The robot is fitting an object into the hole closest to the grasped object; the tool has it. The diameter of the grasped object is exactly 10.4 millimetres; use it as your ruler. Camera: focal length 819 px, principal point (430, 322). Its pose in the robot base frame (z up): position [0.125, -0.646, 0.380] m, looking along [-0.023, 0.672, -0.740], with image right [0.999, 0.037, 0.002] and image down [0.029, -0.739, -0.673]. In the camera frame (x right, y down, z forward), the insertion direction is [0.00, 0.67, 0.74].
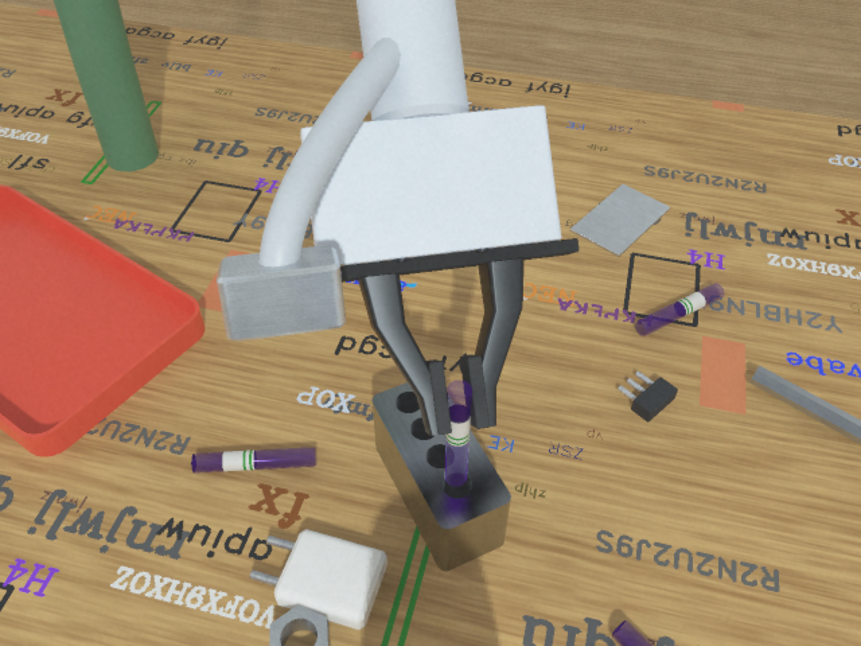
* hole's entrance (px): (457, 485)
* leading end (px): (455, 478)
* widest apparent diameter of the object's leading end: 20 px
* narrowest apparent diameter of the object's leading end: 17 px
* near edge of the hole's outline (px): (456, 498)
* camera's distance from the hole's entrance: 39.4 cm
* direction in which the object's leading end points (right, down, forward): [0.00, 0.70, 0.71]
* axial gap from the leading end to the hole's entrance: 1 mm
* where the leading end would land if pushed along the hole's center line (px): (455, 479)
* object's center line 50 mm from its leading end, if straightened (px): (458, 416)
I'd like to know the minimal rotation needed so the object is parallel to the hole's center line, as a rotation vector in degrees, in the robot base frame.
[2, 0, 0]
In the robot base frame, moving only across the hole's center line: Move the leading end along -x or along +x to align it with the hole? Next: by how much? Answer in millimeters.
+x, 1 mm
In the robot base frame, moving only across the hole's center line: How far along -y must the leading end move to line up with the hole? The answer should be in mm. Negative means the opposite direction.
+3
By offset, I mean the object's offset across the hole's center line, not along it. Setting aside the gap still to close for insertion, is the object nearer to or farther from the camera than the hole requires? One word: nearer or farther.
farther
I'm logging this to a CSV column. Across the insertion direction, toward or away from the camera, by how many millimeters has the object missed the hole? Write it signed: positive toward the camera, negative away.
-3
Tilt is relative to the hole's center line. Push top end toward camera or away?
toward
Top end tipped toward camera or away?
away
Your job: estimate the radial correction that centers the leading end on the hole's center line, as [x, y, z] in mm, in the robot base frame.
[0.8, -3.1, 0.0]
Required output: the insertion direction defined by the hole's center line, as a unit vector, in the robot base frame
[0.00, 0.00, -1.00]
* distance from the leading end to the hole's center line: 3 mm
